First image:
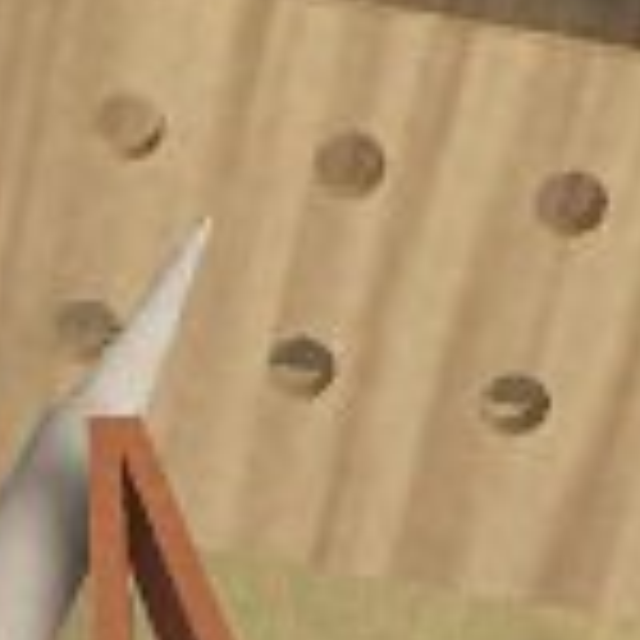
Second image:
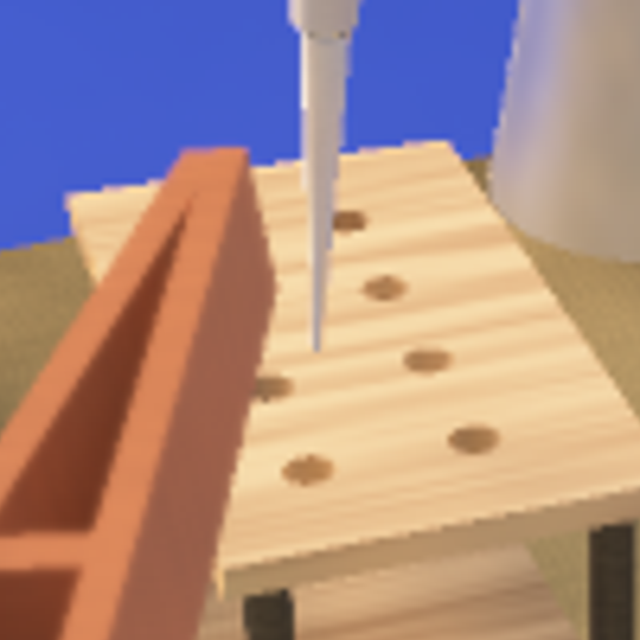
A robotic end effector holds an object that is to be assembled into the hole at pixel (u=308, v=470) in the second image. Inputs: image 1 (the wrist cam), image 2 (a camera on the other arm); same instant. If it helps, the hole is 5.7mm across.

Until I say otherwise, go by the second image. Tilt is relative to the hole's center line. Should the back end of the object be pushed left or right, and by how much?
Left, 2.9°
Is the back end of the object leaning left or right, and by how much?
Right, 2.9°
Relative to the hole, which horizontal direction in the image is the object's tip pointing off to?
Left
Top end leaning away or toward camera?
toward
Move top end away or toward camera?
away
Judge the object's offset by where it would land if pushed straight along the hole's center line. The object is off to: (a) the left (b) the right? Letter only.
b
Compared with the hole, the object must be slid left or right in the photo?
Left
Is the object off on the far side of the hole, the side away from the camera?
Yes
